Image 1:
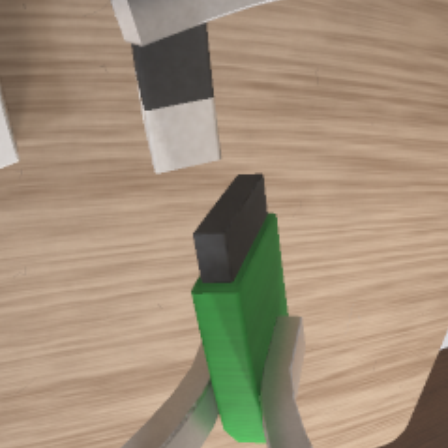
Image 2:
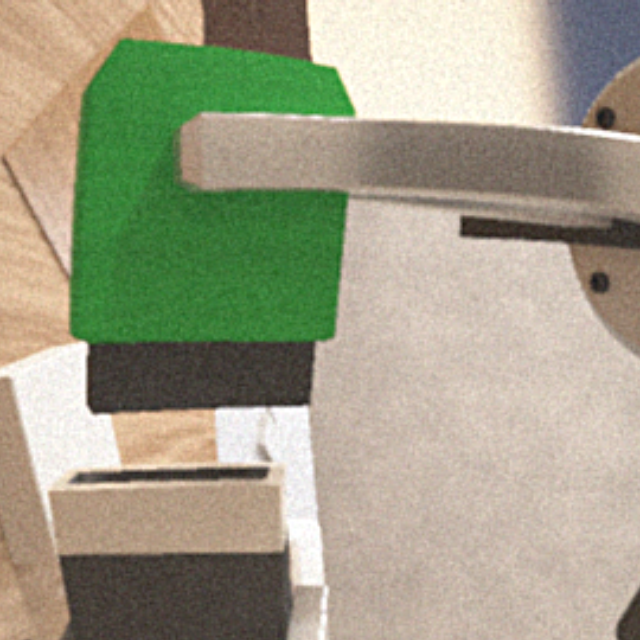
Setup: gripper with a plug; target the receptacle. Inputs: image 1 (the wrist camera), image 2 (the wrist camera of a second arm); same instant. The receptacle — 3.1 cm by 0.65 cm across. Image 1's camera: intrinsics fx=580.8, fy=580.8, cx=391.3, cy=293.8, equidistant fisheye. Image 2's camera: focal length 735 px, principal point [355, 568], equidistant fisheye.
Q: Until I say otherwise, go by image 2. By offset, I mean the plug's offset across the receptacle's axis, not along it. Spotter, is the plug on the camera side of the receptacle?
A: Yes

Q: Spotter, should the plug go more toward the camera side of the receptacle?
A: No

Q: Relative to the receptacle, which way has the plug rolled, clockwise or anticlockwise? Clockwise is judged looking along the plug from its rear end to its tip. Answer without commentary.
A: anticlockwise

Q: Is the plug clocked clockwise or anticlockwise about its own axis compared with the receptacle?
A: anticlockwise

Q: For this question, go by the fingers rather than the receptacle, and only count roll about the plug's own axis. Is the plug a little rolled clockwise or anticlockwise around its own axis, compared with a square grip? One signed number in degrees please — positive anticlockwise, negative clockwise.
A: 0

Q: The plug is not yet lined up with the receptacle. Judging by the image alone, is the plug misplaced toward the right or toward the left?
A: Toward the right

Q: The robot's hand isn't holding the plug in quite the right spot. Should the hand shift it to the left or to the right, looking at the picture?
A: It should shift it to the left.

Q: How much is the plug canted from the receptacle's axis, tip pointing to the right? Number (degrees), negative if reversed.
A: -6

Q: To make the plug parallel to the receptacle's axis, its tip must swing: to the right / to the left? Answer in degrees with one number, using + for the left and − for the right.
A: -6
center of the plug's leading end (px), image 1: [231, 199]
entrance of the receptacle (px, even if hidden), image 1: [176, 134]
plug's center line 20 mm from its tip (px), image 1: [245, 294]
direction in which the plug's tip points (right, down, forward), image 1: [-0.02, -0.87, -0.50]
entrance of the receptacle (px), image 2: [166, 474]
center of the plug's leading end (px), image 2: [200, 405]
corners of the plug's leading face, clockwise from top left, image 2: [85, 406], [296, 398], [312, 407], [90, 416]
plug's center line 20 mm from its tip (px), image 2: [208, 255]
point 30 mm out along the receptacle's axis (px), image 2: [152, 272]
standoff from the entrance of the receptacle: 12.1 mm
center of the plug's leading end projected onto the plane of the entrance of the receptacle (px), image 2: [206, 490]
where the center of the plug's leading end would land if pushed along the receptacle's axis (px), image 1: [223, 137]

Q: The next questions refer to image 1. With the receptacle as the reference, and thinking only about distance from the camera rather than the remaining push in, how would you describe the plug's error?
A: Closer to the camera than the target
